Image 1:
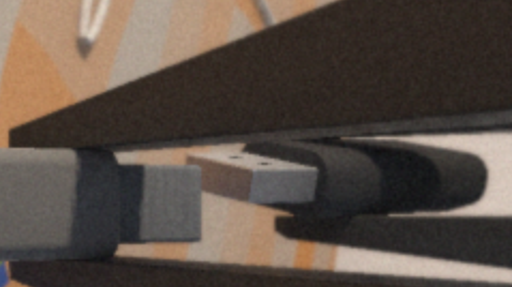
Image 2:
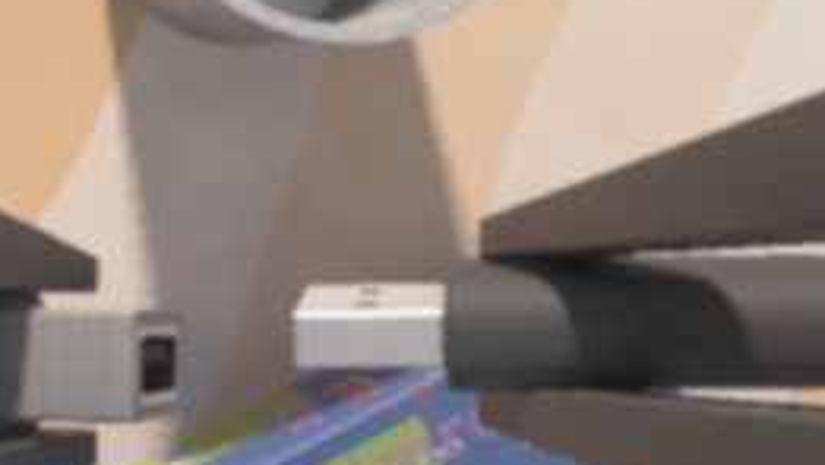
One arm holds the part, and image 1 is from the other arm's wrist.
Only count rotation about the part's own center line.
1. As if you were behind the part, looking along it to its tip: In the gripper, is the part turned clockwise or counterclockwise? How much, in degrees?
counterclockwise, 12°

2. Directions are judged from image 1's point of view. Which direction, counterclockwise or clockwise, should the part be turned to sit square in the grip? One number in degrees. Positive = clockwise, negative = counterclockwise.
-12
